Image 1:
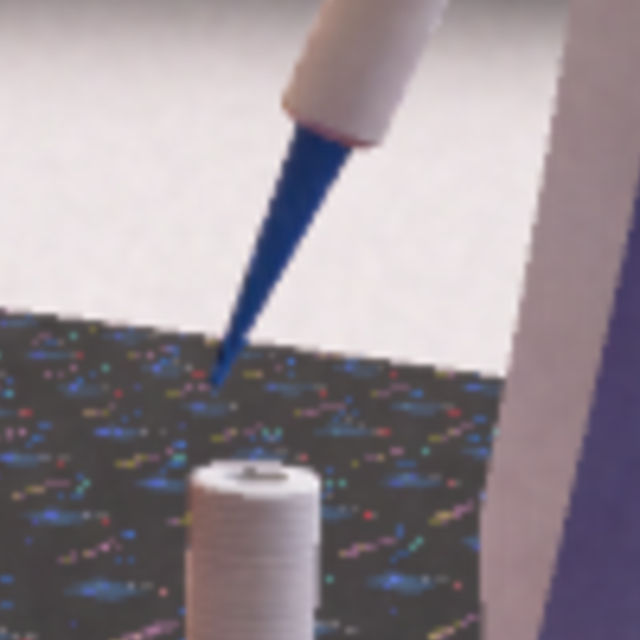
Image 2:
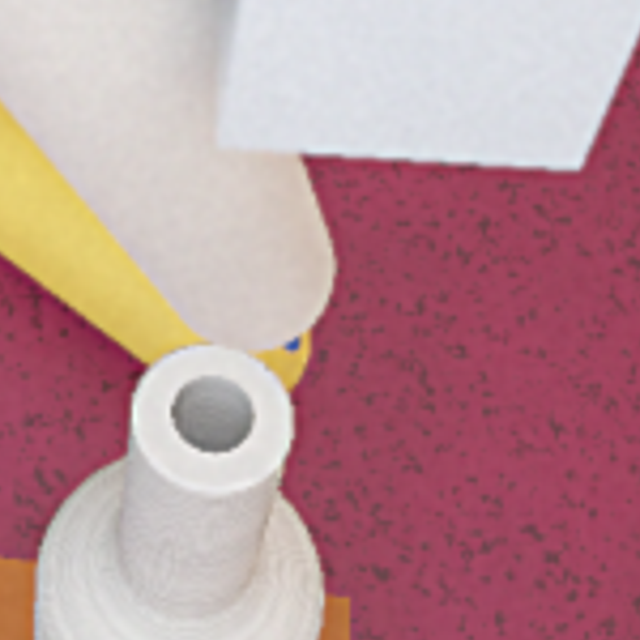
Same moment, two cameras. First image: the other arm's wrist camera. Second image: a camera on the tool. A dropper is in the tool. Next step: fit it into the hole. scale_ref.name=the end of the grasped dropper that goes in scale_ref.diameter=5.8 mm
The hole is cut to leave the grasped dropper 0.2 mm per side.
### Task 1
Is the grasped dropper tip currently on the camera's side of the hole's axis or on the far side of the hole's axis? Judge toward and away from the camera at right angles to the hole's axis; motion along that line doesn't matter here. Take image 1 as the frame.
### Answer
far side
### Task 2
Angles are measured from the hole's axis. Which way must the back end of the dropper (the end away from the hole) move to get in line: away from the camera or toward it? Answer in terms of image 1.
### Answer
Away from the camera
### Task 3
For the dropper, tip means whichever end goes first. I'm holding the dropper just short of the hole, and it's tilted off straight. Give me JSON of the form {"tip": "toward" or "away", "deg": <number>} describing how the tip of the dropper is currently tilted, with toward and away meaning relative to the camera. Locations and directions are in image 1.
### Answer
{"tip": "away", "deg": 4}
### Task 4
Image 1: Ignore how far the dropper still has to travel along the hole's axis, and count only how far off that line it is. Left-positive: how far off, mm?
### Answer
4.1 mm
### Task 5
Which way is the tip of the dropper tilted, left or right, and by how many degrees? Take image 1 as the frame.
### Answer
Left, 21 degrees
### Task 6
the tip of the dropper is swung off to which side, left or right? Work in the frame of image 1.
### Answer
left
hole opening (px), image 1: (255, 476)
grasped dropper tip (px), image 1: (213, 385)
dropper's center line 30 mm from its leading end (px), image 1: (348, 84)
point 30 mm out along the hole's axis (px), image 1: (269, 142)
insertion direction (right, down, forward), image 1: [-0.03, 0.96, 0.28]
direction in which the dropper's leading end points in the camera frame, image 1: [-0.39, 0.86, 0.33]
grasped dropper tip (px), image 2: (292, 343)
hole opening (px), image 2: (213, 413)
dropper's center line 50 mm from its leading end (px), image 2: (189, 161)
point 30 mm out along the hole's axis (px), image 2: (255, 199)
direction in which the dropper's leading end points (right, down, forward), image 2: [0.20, 0.34, 0.92]
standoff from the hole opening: 7.4 mm
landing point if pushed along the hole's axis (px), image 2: (281, 390)
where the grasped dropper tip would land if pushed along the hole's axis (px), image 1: (210, 465)
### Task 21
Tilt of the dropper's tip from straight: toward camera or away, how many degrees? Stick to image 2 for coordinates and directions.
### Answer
Away, 20°
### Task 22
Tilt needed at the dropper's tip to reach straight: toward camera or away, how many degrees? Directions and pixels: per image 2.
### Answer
Toward, 20°
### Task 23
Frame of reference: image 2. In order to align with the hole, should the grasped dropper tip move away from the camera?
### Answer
no
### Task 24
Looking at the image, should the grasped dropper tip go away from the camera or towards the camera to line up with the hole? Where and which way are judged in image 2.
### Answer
towards
